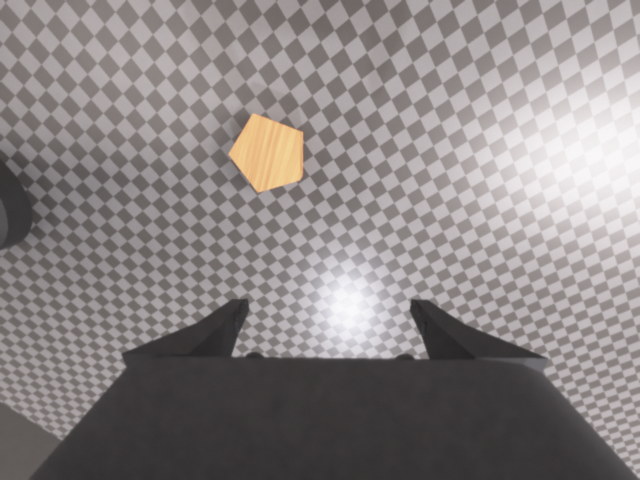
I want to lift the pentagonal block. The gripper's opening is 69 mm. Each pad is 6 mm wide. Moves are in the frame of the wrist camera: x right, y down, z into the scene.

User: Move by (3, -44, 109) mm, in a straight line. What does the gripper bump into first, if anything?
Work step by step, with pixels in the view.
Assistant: Path of the gripper's tip: (328, 304) to (328, 220)
Height above the table: 98 mm to -20 mm
After 98 mm, a finger hits the table at (373, 231).
Answer: The table
